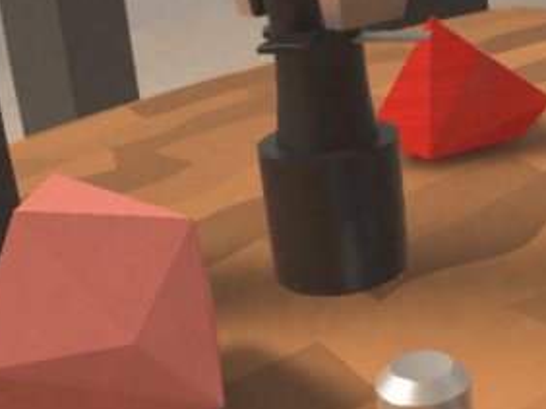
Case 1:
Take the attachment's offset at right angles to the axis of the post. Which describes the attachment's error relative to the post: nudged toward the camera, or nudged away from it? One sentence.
It's nudged away from the camera.
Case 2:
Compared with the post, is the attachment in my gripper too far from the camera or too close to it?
It's too far from the camera.
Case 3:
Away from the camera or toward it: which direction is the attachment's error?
Away from the camera.
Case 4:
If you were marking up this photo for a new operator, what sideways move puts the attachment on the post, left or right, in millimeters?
Right, 8.7 mm
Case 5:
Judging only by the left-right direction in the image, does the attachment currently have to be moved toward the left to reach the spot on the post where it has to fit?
No
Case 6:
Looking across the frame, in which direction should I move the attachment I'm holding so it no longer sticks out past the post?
To the right.
